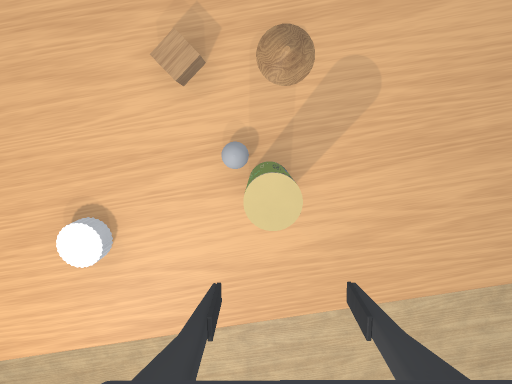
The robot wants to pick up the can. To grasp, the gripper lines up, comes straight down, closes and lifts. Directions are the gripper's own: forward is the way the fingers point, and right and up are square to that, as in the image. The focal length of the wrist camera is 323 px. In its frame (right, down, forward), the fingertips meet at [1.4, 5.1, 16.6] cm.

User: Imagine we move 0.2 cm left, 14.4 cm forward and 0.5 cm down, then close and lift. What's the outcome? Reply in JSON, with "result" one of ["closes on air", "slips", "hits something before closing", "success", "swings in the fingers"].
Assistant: {"result": "slips"}
